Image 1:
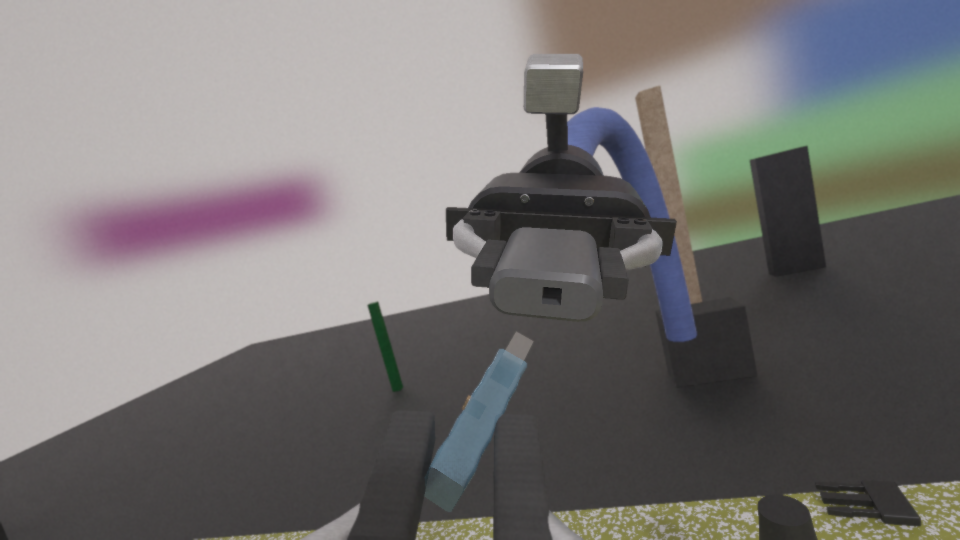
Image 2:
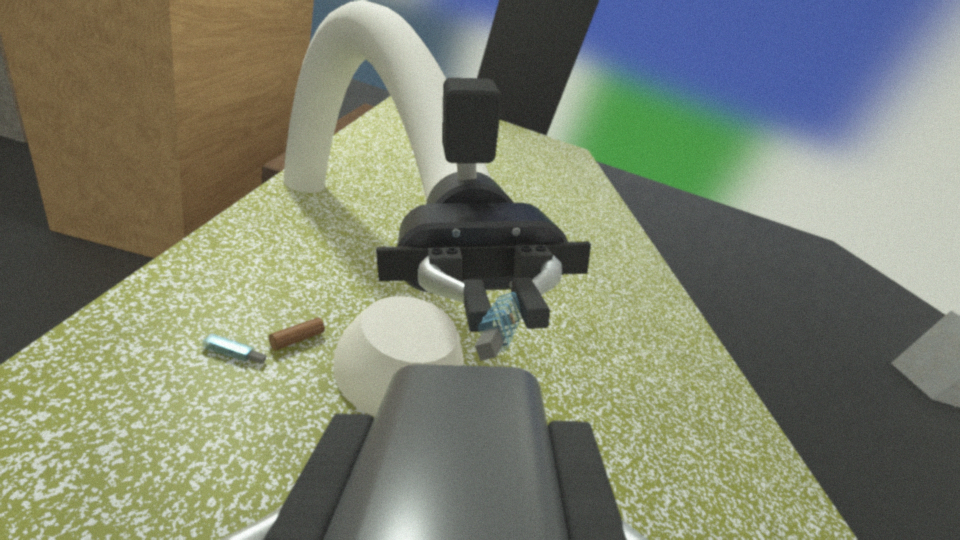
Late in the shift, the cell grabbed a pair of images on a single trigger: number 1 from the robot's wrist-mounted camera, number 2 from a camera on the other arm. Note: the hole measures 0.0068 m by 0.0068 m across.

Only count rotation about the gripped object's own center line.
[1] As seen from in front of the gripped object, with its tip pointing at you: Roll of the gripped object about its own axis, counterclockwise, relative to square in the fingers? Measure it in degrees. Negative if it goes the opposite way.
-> 19

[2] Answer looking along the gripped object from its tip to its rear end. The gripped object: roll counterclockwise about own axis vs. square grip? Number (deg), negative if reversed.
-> 19

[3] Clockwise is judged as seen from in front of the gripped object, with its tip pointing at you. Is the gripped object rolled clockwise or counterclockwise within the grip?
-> counterclockwise

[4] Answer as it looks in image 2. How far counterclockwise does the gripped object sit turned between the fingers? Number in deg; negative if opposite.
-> 19

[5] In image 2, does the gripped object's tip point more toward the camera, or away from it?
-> toward
